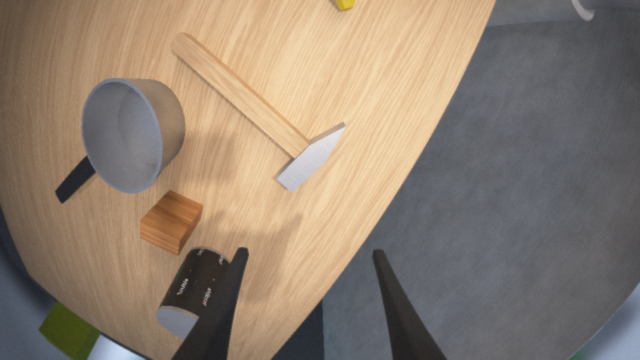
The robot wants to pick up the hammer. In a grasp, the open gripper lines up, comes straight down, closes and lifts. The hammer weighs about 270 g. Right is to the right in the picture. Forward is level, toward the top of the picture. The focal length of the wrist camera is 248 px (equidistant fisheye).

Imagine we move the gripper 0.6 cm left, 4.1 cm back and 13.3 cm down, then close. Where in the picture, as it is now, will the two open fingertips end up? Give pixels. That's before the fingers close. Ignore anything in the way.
(276, 196) and (337, 197)

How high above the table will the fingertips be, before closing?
1.1 cm

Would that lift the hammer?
No.

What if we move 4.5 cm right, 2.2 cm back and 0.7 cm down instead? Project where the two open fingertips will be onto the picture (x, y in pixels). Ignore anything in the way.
(331, 271) and (432, 265)

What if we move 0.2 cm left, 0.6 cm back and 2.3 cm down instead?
(255, 233) and (361, 235)

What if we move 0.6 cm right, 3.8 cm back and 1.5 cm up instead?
(265, 316) and (378, 315)

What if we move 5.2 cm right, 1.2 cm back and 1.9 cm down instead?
(343, 245) and (439, 241)

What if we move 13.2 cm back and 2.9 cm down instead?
(280, 330) and (348, 330)

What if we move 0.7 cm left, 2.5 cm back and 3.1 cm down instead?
(254, 248) and (350, 250)

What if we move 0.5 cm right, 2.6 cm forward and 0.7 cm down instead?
(253, 202) and (385, 204)

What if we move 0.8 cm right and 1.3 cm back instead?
(266, 268) and (383, 268)
